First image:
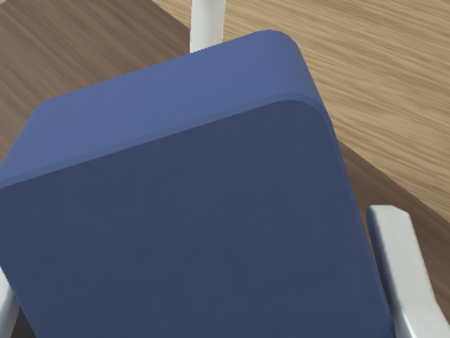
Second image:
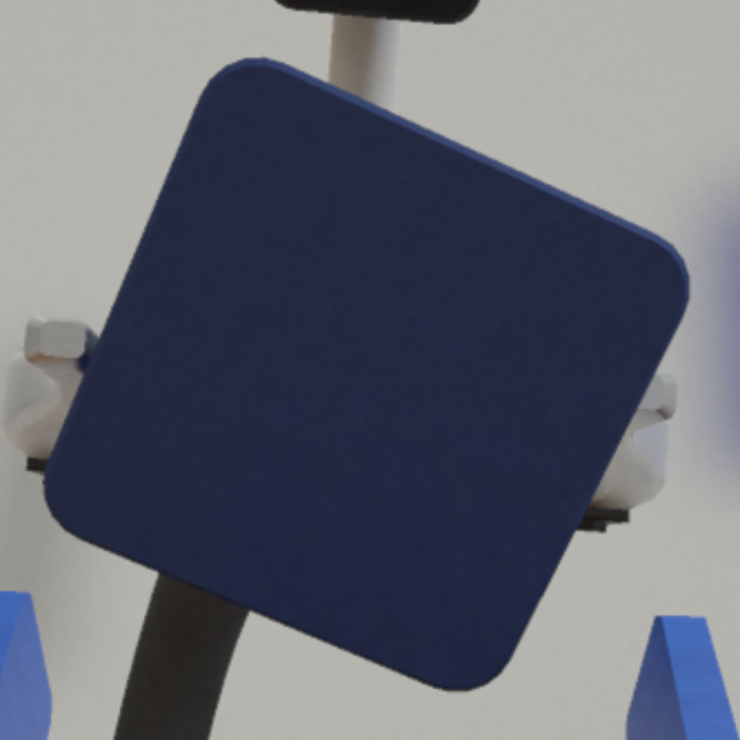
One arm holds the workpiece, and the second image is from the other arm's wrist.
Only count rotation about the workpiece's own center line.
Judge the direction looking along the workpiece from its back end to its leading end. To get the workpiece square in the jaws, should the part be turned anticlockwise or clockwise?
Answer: clockwise
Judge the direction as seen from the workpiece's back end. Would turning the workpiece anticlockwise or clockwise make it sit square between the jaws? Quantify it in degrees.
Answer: clockwise, 19°
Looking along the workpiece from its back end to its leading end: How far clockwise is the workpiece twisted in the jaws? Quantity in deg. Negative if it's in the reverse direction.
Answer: -19
